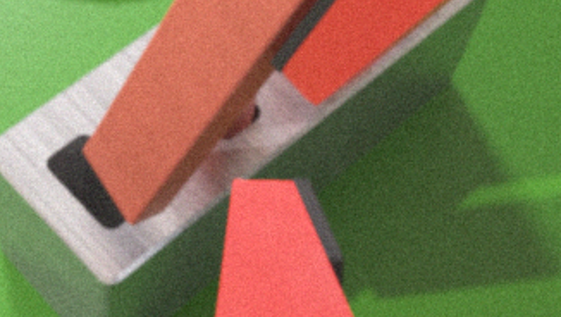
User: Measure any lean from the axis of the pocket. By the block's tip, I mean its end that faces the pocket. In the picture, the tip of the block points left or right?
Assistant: left

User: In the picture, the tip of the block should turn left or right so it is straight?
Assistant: right

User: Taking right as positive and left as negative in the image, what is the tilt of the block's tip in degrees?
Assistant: -18°

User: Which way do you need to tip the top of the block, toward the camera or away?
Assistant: toward

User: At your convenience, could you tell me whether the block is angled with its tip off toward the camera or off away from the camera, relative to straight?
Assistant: Toward

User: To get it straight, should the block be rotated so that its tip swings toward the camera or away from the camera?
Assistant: Away from the camera

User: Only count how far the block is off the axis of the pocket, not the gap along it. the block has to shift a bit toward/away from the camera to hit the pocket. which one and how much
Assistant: away, 6 mm

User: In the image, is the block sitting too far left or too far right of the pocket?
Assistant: Right

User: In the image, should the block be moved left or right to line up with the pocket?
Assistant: Left

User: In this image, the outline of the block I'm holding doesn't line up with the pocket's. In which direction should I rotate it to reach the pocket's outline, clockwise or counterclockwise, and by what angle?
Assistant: Counterclockwise, 8°.

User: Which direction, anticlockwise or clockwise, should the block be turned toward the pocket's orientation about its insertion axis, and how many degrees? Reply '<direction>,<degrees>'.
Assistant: anticlockwise,8
